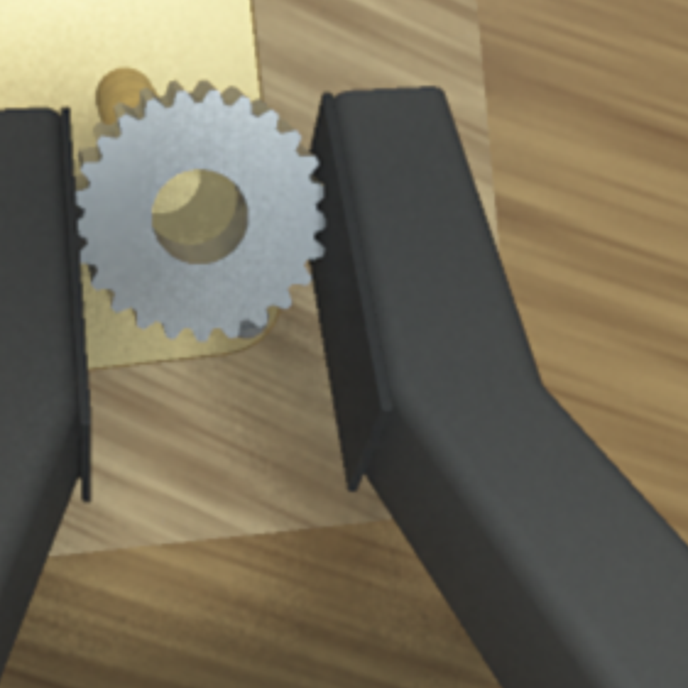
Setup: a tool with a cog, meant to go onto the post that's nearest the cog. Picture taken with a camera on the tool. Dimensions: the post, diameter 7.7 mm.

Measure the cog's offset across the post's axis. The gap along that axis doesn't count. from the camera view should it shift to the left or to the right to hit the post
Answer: to the left
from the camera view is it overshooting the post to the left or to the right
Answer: to the right
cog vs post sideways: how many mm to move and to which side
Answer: 2.2 mm, left
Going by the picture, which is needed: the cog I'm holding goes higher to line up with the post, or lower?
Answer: higher
